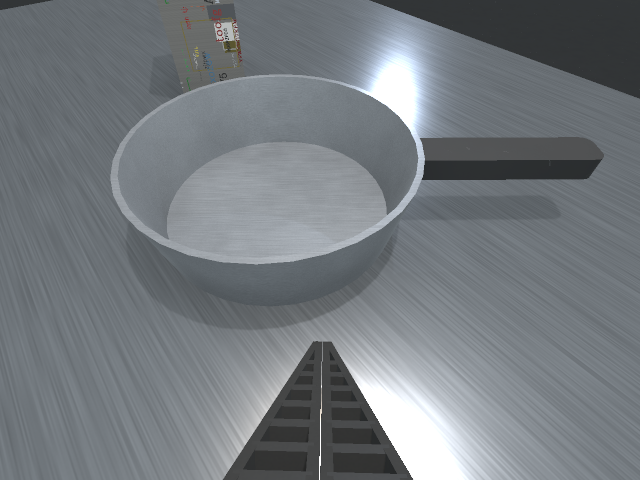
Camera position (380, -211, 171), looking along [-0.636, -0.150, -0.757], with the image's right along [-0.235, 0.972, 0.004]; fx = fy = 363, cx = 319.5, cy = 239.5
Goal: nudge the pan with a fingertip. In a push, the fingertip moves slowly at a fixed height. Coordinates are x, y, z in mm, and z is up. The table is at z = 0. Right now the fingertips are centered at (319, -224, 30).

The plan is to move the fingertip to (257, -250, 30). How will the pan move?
It slides along with almost no turn.

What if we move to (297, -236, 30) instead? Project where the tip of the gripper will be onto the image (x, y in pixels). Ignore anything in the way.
(308, 299)

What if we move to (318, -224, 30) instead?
(322, 348)
